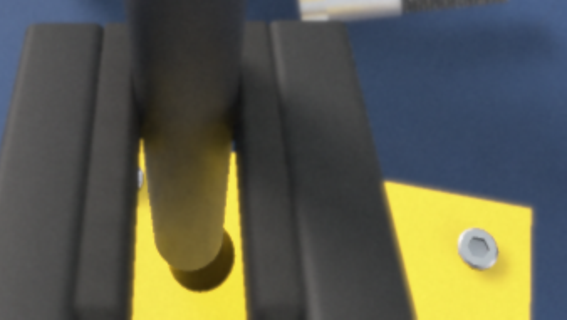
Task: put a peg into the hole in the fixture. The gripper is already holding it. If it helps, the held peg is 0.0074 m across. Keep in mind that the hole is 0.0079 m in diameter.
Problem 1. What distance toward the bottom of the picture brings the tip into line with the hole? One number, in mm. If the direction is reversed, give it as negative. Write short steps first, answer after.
Tip at (188, 232), hole at (201, 255)
Gap along the axis ≈ 10.1 mm
Pushed straight in, it lands at (201, 255)
Its miss has a component of 0.1 px toward the bottom of the picture
Scale that way ≈ 9.35 px/mm
Offset = 0.1 / 9.35 = 0.0 mm
=> 0.0
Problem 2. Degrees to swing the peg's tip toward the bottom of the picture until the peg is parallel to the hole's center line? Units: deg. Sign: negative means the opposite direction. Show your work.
Tip at (188, 232)
30 mm back along its center line: (187, 132)
If it were straight, that would be at (132, 137)
The difference has a component of 4.2 px toward the top of the picture
At about 12.43 px/mm, that's 4.2 / 12.43 = 0.3 mm
Its top leans asin(0.3 / 30) = 1° that way, so its tip points toward the bottom of the picture
=> -1
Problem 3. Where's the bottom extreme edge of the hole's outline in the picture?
(201, 292)
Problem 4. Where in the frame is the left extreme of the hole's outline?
(167, 256)
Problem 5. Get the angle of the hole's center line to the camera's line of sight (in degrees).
15°
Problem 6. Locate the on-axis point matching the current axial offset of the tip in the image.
(188, 232)
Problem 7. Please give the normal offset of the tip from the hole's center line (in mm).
0.0 mm
